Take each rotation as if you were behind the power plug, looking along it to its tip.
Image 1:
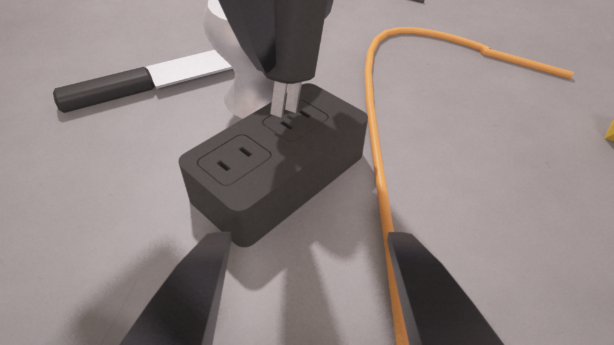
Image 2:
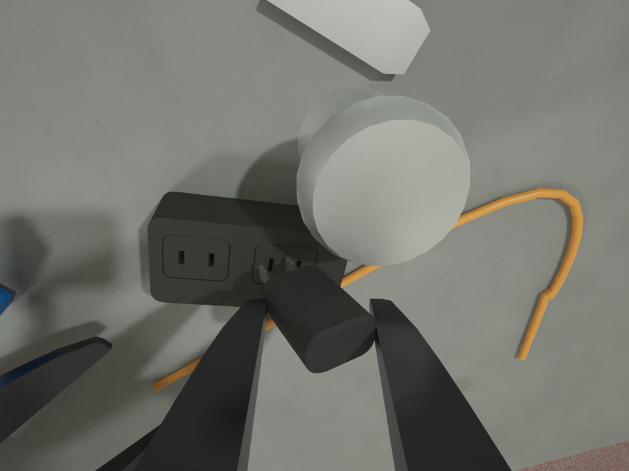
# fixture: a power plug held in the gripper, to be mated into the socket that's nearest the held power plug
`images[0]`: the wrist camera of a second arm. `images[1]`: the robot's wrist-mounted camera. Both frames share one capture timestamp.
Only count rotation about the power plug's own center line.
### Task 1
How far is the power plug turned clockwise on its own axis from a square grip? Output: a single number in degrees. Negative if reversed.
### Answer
-2
